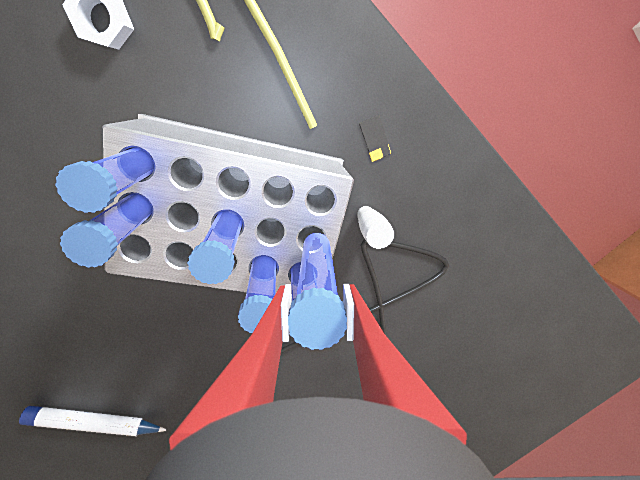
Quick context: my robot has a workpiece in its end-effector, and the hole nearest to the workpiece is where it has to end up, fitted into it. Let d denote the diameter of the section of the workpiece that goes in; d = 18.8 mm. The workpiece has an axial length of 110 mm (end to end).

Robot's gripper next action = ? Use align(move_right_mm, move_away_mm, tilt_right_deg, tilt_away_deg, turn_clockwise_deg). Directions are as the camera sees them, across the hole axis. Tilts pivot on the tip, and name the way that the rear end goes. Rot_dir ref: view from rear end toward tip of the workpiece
align(-2.8, -0.4, 3, 10, 0)
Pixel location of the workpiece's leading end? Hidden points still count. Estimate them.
x=316, y=245
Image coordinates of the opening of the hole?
x=311, y=239
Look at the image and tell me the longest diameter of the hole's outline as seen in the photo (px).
27
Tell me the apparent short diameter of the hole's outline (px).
25
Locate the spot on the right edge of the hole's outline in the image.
x=324, y=236
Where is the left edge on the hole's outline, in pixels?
x=298, y=242
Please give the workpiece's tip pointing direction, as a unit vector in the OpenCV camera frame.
[-0.01, -0.26, 0.97]
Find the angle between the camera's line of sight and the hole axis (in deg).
24
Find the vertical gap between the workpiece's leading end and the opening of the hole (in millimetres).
11
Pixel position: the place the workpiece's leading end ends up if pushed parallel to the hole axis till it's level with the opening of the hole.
x=315, y=239
